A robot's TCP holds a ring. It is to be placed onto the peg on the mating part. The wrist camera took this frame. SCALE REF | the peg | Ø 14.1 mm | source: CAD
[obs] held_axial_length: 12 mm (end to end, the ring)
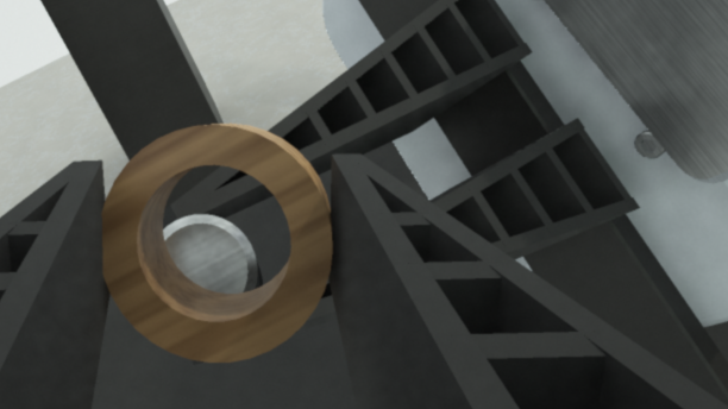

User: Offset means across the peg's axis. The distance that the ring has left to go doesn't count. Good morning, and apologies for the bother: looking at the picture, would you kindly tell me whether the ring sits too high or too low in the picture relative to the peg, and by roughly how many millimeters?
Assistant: Too high, by 4.2 mm
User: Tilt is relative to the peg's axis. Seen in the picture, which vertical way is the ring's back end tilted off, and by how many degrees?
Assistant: Down, 14°
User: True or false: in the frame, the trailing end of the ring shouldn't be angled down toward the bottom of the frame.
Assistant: True
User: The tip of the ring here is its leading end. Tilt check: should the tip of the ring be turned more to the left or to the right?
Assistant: left
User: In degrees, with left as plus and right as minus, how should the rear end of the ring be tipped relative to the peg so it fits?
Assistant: -8°
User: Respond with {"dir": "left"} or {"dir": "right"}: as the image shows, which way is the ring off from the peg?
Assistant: {"dir": "right"}
